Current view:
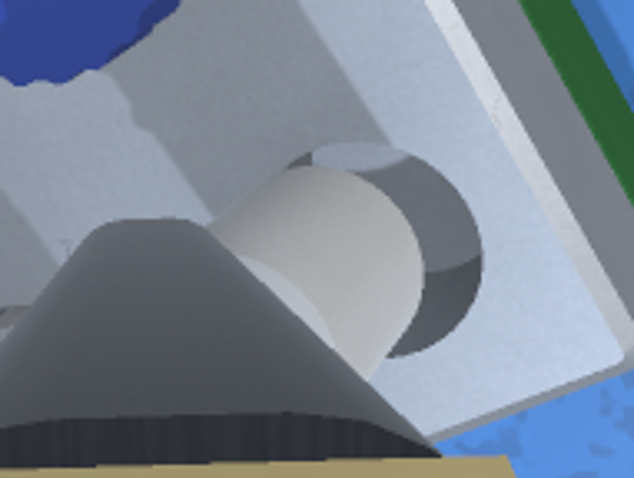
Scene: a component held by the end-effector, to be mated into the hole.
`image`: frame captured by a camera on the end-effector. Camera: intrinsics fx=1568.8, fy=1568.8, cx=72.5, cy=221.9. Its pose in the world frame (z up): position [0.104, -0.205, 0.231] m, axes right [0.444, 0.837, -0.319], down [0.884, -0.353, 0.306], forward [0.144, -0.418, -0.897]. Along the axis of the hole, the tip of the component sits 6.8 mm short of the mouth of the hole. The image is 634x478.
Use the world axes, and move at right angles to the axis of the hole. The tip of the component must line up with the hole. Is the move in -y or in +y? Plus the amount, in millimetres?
2.1 mm +y

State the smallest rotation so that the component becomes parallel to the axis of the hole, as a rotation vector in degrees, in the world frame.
[-2, 4, 0]

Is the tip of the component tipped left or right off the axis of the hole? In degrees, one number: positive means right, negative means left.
4

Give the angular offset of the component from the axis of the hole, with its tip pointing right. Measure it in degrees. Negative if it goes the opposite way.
4

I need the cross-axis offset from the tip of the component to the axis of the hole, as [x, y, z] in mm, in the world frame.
[2.3, 2.1, 0.2]

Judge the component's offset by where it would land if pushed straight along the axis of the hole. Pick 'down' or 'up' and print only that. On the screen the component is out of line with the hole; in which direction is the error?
up

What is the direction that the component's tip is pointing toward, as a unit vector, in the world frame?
[0.05, 0.12, -0.99]

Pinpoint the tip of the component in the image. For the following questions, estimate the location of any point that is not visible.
(323, 263)

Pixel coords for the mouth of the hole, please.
(364, 252)

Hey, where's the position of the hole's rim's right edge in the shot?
(482, 270)

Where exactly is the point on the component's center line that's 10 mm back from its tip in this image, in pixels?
(293, 294)

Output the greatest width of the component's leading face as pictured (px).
187

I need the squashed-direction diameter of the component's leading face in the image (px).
166

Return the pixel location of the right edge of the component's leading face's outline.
(414, 279)

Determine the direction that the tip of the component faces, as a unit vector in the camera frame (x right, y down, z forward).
[0.44, -0.30, 0.84]

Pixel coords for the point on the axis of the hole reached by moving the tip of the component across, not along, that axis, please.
(350, 275)

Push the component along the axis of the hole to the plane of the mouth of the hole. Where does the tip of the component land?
(338, 241)
